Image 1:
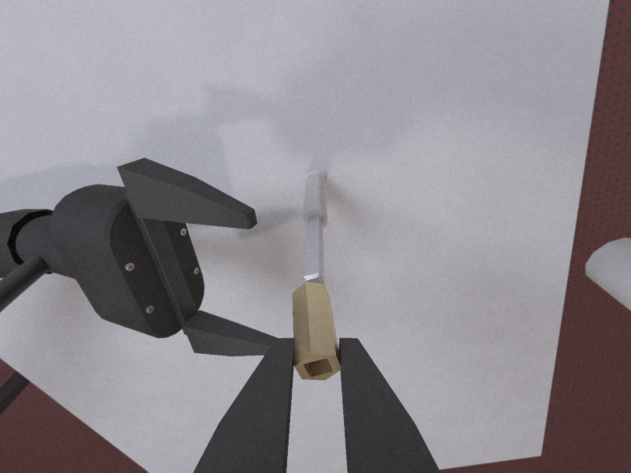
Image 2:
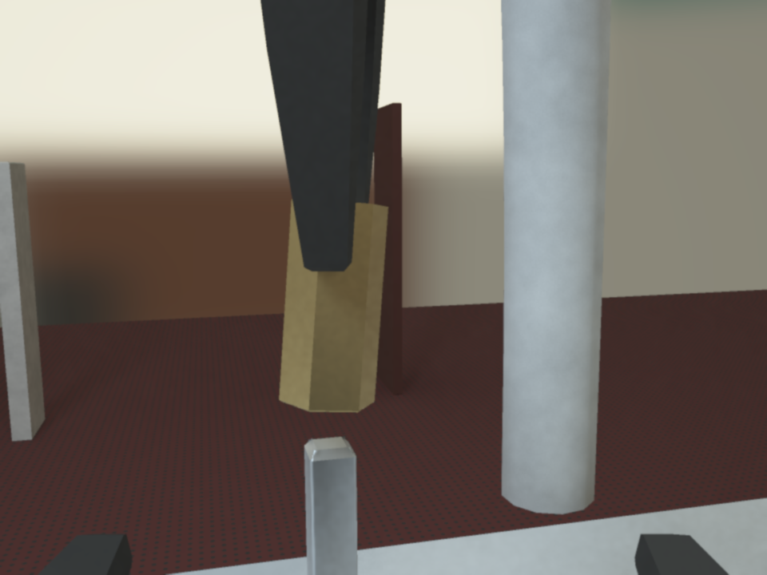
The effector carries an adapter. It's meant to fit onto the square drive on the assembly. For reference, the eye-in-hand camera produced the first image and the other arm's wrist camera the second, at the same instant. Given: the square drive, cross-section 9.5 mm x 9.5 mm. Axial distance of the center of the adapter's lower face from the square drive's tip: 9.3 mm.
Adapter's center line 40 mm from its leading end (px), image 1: (318, 366)
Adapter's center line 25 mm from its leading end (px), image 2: (335, 279)
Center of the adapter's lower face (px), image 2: (327, 401)

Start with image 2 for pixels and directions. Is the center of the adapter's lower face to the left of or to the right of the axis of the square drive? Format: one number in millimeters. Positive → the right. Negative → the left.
-0.3
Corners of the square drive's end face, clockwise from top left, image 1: (304, 279), (318, 275), (323, 286), (309, 290)
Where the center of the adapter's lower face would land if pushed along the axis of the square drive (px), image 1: (311, 283)
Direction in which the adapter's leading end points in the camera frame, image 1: [-0.09, -0.56, 0.82]
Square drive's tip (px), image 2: (329, 443)
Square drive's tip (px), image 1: (314, 283)
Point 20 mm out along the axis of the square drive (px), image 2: (327, 349)

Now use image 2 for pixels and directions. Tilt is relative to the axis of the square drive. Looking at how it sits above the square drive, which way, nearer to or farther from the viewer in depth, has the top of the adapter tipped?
Away from the viewer

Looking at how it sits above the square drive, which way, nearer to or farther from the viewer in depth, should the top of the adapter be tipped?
Toward the viewer
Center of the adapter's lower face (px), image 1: (311, 294)
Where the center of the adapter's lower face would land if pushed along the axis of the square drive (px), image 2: (328, 445)
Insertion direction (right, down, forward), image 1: [0.00, -0.51, 0.86]
